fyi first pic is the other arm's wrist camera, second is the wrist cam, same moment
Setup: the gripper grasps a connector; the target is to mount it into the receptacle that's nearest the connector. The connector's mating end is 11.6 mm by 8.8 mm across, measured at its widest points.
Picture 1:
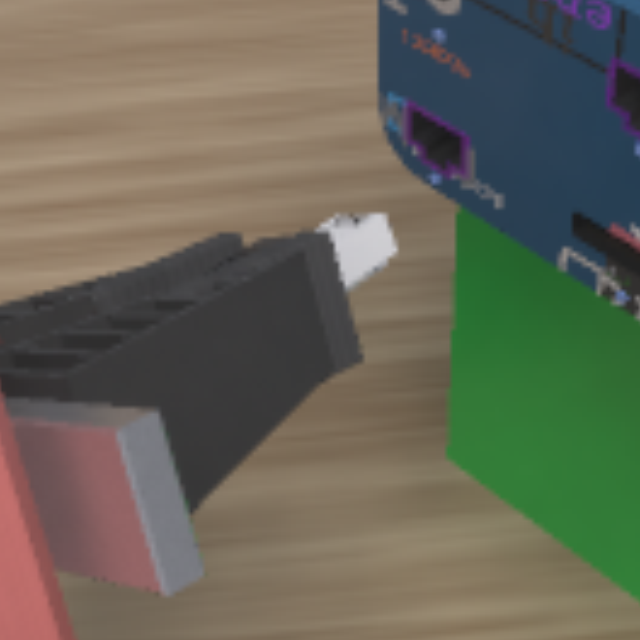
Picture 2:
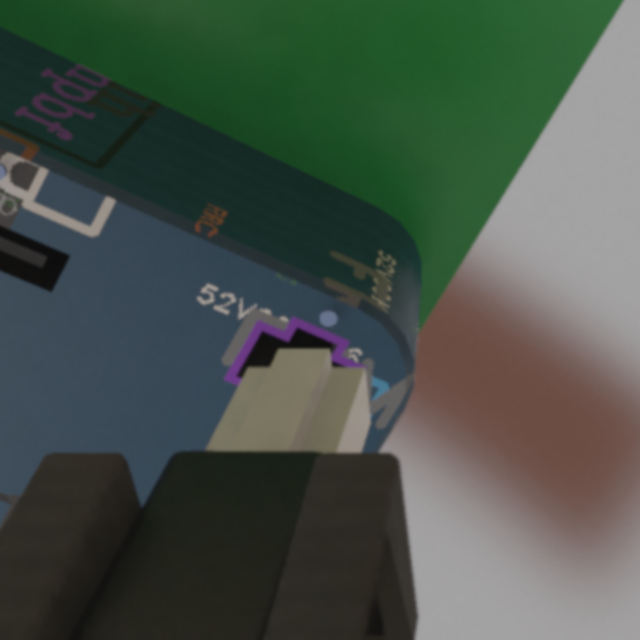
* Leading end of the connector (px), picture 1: [366, 233]
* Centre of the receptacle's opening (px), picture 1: [436, 138]
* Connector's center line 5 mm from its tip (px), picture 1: [346, 246]
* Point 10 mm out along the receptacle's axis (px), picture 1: [393, 167]
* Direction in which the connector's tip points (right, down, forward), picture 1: [0.66, -0.42, 0.63]
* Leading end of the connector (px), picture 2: [310, 393]
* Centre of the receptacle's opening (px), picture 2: [295, 372]
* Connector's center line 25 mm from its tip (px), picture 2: [220, 615]
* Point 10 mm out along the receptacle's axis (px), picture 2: [280, 428]
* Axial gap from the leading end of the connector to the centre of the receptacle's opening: 16 mm
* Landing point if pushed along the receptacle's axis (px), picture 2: [331, 306]
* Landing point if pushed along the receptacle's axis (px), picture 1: [436, 185]
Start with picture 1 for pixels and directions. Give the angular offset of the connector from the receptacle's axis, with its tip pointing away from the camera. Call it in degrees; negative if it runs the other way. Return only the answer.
8
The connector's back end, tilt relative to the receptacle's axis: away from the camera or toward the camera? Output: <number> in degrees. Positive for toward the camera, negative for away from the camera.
8
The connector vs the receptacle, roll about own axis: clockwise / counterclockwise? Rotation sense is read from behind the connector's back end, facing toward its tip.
Counterclockwise
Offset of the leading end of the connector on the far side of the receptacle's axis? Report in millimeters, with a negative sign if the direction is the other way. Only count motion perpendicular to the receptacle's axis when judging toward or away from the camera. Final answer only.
7
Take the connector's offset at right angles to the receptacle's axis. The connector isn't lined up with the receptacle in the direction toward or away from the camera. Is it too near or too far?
Too far
